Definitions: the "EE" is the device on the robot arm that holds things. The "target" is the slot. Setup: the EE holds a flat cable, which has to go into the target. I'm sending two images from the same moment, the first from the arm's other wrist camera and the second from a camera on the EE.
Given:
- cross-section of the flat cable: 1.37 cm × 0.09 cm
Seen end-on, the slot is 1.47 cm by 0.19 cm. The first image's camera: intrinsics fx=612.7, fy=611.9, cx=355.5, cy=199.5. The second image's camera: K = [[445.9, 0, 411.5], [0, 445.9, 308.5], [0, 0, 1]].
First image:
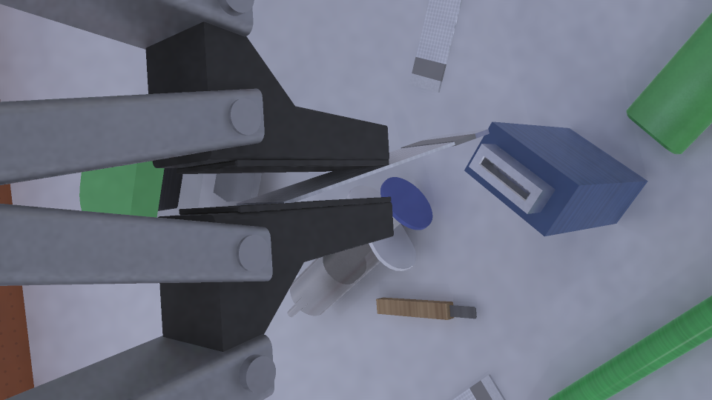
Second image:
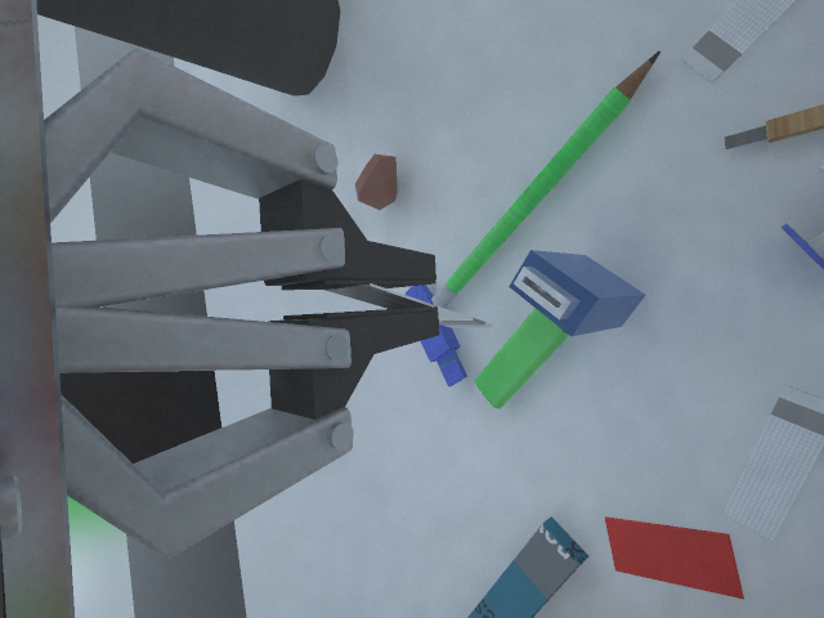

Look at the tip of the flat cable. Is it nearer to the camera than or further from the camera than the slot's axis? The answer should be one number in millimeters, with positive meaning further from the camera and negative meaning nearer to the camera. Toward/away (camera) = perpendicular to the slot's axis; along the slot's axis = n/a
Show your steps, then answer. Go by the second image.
The second image: leading end at (470, 326), slot at (540, 292)
The first image: leading end at (460, 135), slot at (503, 177)
Let g be the gap along the axis, d the offset away from the second image's camera, and s the offset downward in the second image
s ≈ 8.3 mm
In the second image it looks 19.1 mm out along the axis: 0.48 g + 0.87 d - 0.05 s = 19.1
In the first image it looks 8.0 mm out along the axis: 0.52 g - 0.85 d + 0.05 s = 8.0
Solving: g = 26.9 mm, d = 7.6 mm
Answer: 7.6

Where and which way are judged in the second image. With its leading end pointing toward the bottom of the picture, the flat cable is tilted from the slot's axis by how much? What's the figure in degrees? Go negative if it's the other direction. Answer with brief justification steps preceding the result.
Leading end at (470, 326)
30 mm back along its center line: (401, 304)
If it were straight, that would be at (392, 335)
The difference has a component of 30.2 px toward the top of the picture
At about 4.32 px/mm, that's 30.2 / 4.32 = 7.0 mm
Its rear end leans asin(7.0 / 30) = 13° that way, so its leading end points toward the bottom of the picture
Answer: 13

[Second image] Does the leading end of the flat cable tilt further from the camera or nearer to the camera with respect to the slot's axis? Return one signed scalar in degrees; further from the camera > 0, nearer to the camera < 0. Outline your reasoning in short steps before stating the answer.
If it were straight, the flat cable would be seen about 38° from end-on
It's seen about 33° from end-on
Its rear end leans 38 - 33 = 5° nearer to the camera, so its leading end points further from the camera
Answer: 5

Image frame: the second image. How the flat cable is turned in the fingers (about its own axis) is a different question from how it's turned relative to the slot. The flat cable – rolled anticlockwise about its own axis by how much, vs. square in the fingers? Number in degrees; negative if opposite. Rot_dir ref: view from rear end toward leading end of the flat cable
-1

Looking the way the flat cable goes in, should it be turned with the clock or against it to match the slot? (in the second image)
With it
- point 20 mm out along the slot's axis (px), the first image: (453, 179)
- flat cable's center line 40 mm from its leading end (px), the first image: (298, 190)
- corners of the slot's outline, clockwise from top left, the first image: (483, 157), (529, 192), (524, 199), (480, 163)
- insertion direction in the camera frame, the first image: [0.71, -0.05, 0.71]
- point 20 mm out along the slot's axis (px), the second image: (505, 293)
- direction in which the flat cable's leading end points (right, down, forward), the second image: [0.63, 0.20, 0.75]
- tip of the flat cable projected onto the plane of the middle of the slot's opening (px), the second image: (521, 320)
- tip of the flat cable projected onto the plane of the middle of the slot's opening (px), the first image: (529, 138)

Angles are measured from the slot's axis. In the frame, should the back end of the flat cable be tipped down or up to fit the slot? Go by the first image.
up

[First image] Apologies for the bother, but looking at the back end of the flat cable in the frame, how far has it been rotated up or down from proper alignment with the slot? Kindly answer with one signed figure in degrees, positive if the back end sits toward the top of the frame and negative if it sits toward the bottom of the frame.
-14°
